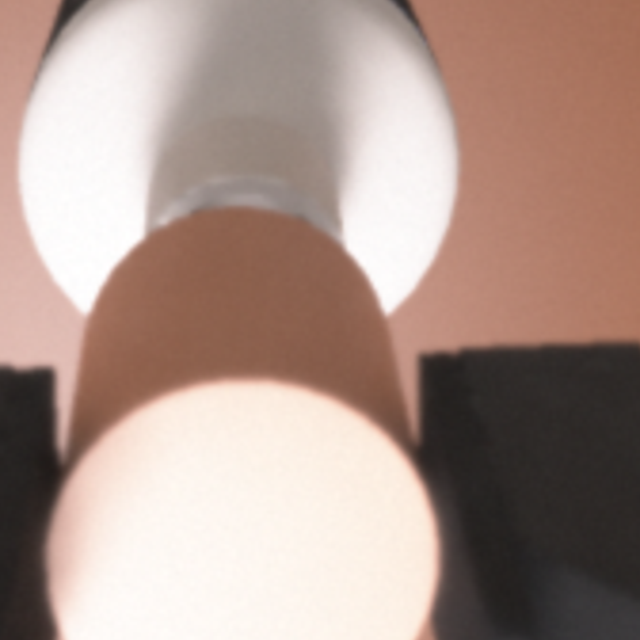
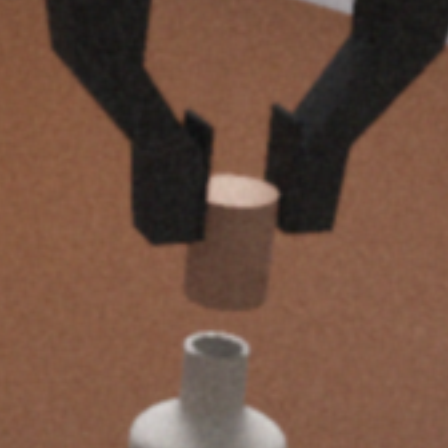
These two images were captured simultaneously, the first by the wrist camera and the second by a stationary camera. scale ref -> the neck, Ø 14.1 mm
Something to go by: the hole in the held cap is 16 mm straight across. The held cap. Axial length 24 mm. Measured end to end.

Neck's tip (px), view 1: (244, 276)
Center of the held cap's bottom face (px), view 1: (236, 350)
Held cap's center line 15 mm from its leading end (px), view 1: (240, 470)
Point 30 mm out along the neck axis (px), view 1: (254, 501)
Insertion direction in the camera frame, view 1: [-0.04, -0.19, 0.98]
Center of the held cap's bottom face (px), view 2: (224, 295)
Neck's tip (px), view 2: (217, 345)
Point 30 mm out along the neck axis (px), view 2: (229, 217)
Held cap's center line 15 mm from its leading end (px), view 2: (230, 230)
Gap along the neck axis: 11.9 mm
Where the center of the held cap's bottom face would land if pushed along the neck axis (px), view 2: (220, 345)
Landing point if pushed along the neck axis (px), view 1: (234, 275)

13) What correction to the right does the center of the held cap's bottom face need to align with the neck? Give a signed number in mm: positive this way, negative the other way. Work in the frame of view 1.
+0.7
